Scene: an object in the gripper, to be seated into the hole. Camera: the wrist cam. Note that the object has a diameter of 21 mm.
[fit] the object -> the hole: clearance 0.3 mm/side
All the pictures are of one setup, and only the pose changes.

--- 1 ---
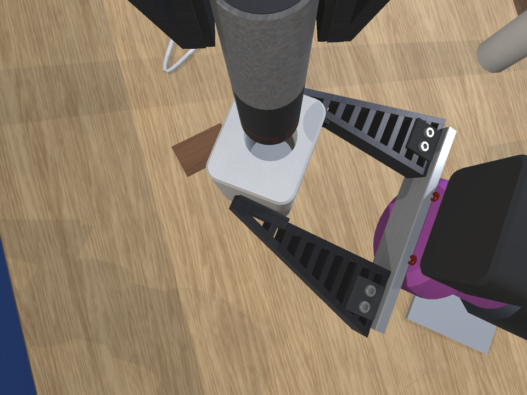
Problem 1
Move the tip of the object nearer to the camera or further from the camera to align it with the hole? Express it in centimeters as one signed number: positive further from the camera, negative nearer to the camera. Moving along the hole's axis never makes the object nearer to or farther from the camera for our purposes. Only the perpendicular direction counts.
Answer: 0.0

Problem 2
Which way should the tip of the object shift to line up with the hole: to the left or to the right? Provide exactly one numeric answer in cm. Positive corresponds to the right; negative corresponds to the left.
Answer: 0.0

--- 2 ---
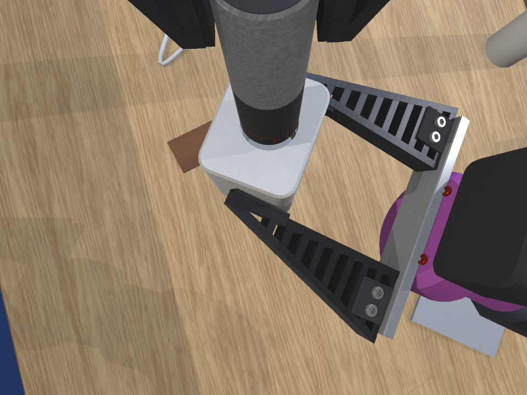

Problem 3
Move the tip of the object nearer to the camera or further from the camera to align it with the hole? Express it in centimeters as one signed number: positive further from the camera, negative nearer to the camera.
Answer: 0.0

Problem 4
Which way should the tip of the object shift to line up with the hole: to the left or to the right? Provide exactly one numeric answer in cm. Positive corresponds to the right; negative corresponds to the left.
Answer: 0.0

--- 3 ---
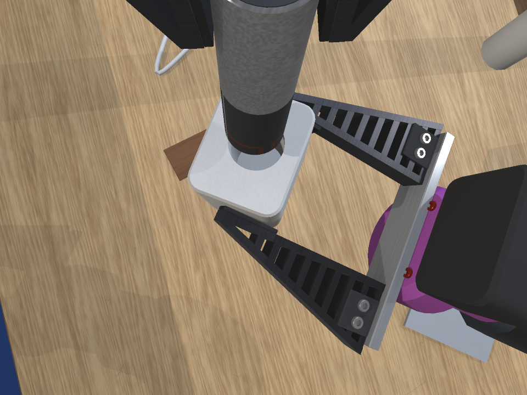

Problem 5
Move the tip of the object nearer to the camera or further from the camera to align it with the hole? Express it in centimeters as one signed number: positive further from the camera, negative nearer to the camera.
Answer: -0.2

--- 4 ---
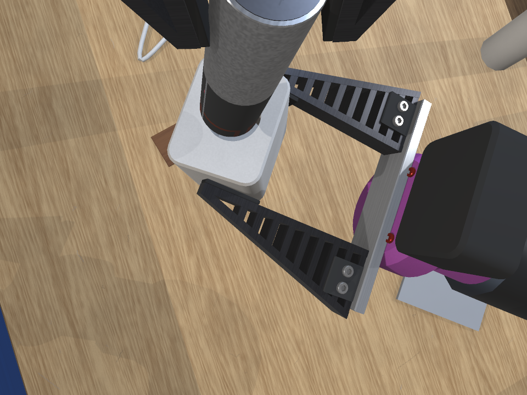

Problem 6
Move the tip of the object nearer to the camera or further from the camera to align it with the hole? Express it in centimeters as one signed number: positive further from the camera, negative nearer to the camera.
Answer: +0.2
